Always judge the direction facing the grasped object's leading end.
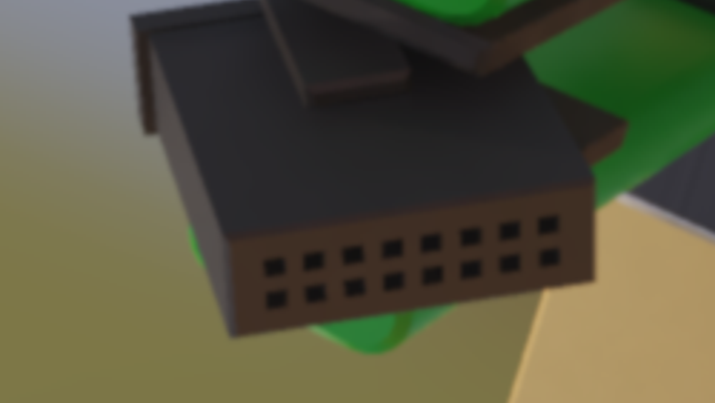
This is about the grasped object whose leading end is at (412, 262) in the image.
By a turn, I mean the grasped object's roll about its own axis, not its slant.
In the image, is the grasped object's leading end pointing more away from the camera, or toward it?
toward
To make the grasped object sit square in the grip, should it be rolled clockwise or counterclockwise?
clockwise
